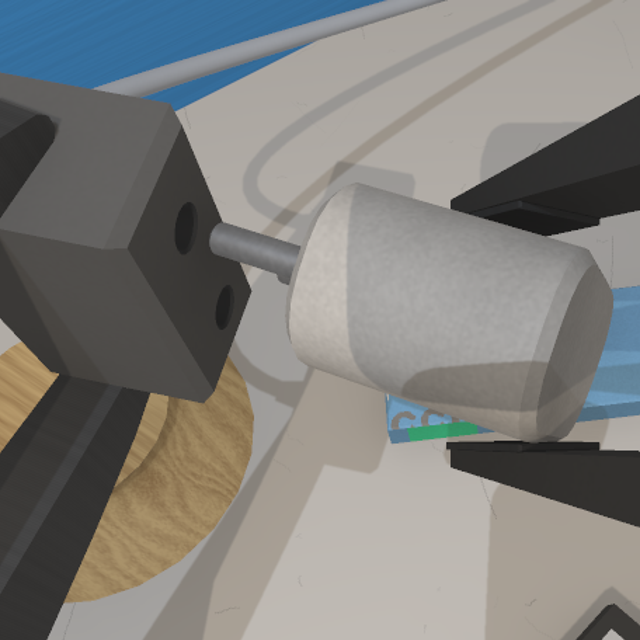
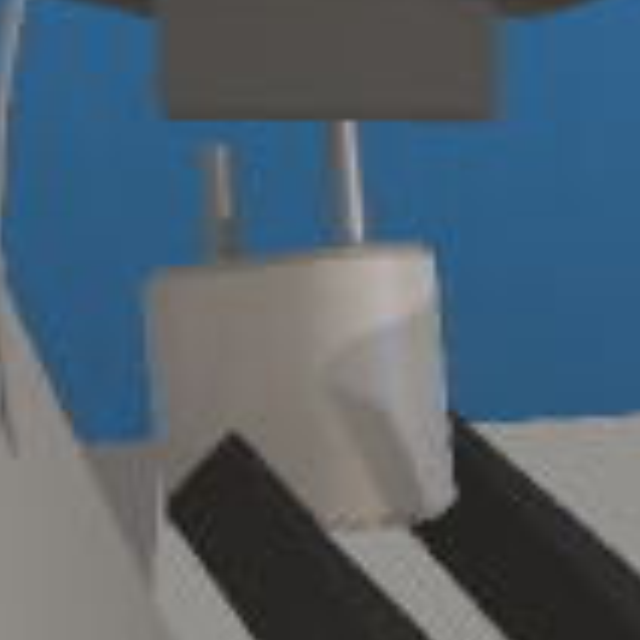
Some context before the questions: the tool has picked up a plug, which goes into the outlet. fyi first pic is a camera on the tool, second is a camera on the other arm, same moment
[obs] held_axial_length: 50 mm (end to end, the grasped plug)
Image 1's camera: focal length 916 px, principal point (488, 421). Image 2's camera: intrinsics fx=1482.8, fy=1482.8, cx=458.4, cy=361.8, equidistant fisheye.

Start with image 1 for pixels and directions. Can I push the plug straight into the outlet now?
Not yet. Swing the plug's rear end 6° up in the image and 11° away from the camera, pivoting on its leading end. Roll it 24° clockwise, as seen from its rear end. Shift the plug 3 mm down in the image and 9 mm toward the camera. Then slide it straight in.
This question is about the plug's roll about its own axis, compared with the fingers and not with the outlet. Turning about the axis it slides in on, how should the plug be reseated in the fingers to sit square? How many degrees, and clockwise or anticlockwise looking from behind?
3 degrees anticlockwise
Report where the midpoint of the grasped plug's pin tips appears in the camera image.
(251, 253)
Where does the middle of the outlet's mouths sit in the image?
(207, 270)
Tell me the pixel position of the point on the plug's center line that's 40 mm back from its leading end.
(510, 336)
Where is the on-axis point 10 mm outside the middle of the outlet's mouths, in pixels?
(279, 284)
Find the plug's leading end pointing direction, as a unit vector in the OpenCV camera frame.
[-0.92, -0.32, 0.25]
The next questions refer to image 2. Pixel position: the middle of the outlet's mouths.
(319, 117)
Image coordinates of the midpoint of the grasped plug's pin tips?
(274, 131)
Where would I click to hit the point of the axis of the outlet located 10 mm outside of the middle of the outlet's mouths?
(318, 199)
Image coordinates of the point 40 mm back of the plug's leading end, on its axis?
(301, 445)
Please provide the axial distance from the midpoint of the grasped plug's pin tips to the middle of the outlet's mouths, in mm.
2 mm
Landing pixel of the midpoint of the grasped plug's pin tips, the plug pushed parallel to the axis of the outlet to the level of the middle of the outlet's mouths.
(275, 114)
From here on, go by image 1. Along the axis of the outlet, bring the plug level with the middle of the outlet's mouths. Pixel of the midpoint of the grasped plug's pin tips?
(237, 251)
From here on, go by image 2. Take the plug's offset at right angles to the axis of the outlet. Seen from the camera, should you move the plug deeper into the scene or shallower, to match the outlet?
Shallower
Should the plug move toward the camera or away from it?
toward
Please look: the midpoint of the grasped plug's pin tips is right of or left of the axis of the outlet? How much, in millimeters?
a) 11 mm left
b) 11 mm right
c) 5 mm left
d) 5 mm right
c
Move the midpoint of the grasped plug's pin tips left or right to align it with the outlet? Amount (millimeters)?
right, 5 mm
